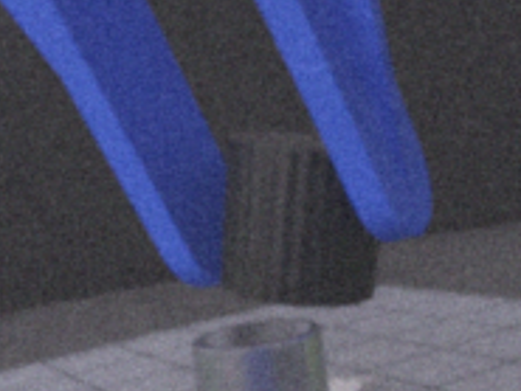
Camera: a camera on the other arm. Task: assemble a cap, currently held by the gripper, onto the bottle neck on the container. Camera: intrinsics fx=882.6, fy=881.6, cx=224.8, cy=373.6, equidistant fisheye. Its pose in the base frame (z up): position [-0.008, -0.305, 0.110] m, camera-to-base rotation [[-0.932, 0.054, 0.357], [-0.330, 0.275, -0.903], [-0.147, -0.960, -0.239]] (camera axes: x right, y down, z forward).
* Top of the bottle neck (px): [255, 333]
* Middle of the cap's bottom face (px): [297, 285]
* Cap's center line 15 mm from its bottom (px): [305, 188]
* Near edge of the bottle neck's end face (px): [255, 347]
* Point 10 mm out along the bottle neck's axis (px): [244, 260]
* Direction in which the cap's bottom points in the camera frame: [-0.05, 0.93, 0.36]
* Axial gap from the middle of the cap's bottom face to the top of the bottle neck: 3.0 mm
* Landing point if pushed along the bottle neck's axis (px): [300, 304]
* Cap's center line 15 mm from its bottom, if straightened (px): [284, 188]

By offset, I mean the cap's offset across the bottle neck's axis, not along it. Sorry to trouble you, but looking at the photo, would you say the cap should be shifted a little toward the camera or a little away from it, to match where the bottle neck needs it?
toward

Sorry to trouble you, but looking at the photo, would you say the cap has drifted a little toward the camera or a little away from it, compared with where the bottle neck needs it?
away

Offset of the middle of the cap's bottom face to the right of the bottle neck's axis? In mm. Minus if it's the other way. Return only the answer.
6.9

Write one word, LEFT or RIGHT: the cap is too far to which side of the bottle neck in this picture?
RIGHT

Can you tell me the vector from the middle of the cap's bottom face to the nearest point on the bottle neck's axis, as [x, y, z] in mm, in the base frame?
[1.4, 18.6, 0.0]

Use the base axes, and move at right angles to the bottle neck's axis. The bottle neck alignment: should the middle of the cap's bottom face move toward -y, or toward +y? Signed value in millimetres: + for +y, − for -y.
18.6

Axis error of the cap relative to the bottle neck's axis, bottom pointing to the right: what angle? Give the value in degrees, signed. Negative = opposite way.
-11.8

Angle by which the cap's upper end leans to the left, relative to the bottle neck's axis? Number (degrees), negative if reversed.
-11.8

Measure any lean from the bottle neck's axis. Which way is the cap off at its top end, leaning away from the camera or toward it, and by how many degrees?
Toward the camera, 7.0°

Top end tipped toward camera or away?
toward

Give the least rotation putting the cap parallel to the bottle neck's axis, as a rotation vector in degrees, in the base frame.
[3, 13, 0]

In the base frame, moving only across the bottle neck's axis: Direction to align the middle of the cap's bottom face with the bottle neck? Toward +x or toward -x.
+x
